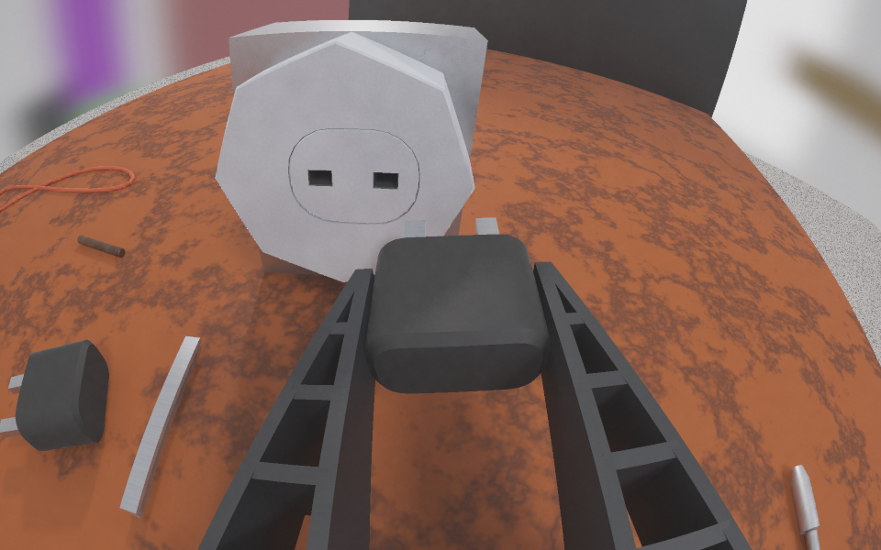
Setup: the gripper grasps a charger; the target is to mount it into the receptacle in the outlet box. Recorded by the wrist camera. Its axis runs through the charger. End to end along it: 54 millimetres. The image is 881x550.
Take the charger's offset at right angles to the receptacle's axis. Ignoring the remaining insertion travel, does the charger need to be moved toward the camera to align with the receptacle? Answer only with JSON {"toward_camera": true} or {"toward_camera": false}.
{"toward_camera": true}

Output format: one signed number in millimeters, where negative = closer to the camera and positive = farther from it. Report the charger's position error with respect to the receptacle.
4.9

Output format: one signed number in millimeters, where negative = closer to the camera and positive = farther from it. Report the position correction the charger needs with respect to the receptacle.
-4.9

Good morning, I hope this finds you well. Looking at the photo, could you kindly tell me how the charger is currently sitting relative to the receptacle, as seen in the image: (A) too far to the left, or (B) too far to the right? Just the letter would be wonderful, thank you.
B

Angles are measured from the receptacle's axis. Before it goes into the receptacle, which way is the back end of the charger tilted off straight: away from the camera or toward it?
The back end is tilted 3.0° away from the camera.

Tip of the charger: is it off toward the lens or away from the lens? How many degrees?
Toward the lens, 3.0°

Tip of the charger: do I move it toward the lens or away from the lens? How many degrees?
Away from the lens, 3.0°

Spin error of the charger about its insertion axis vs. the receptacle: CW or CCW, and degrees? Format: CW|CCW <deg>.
CCW 7.7

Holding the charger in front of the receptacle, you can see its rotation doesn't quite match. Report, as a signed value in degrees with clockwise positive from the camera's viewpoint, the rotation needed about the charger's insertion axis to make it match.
+7.7 degrees
